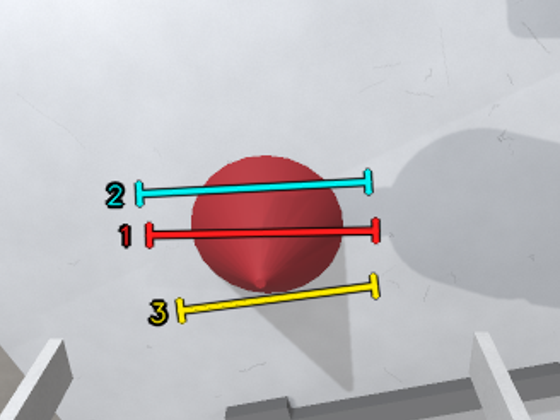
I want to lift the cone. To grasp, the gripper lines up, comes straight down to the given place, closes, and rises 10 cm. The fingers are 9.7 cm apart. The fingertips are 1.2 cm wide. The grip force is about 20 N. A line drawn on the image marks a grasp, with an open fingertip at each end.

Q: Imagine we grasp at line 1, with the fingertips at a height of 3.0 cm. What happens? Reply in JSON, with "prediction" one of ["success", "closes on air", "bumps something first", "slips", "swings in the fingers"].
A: {"prediction": "slips"}
